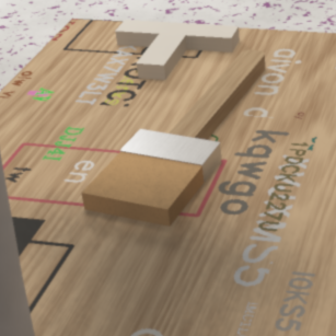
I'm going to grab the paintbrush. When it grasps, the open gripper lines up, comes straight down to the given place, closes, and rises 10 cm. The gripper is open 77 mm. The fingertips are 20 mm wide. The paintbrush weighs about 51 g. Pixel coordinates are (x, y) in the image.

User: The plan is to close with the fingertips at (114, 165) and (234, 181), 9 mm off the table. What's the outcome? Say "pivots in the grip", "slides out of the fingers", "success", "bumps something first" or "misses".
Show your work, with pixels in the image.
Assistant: Way in: a finger hits the paintbrush at (120, 150).
Answer: bumps something first
